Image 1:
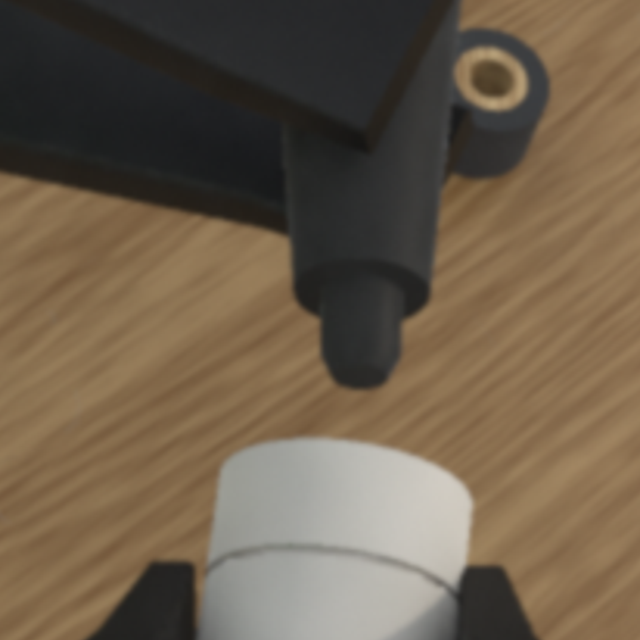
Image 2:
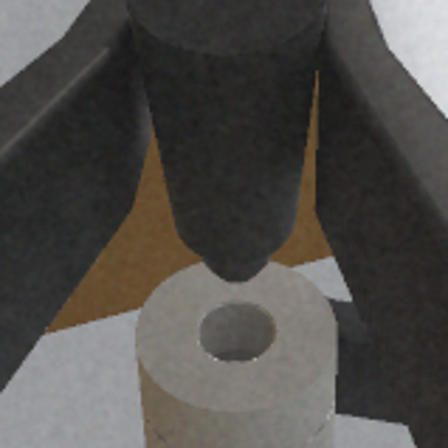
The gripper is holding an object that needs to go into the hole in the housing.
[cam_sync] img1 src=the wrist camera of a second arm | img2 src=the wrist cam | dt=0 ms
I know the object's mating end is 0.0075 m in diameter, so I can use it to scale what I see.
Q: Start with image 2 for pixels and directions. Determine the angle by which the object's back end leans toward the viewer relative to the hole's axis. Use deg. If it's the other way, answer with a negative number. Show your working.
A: Tip at x=236, y=263
30 mm back along its center line: x=229, y=71
If it were straight, that would be at x=229, y=51
The difference has a component of 19.7 px toward the viewer
At about 6.94 px/mm, that's 19.7 / 6.94 = 2.8 mm
Its back end leans asin(2.8 / 30) = 5° that way, so its tip points away from the viewer
=> 5
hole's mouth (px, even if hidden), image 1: x=346, y=492
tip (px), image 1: x=359, y=377
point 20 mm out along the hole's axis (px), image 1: x=371, y=290
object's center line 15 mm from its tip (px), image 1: x=363, y=229
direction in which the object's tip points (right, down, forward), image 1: [-0.01, 0.96, -0.28]
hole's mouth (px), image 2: x=236, y=331
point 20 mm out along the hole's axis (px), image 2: x=231, y=205
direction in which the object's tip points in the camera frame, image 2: [0.00, 0.66, 0.76]
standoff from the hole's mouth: 11.1 mm
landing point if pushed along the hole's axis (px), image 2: x=238, y=331
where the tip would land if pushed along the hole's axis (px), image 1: x=345, y=491
